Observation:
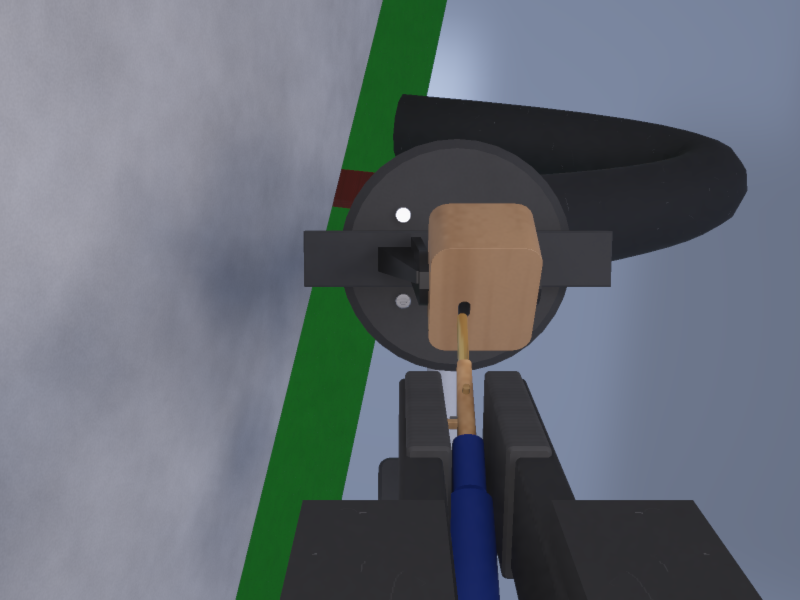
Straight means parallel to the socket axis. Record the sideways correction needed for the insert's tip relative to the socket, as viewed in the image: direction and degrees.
Left, 2°

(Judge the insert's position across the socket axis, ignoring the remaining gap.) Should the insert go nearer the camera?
No

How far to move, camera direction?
5.2 mm away from the camera.

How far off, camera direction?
5.2 mm too close to the camera.

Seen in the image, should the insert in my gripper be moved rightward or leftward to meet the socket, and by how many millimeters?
Rightward, 0.7 mm

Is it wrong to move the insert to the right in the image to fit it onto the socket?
No

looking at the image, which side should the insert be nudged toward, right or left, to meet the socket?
right
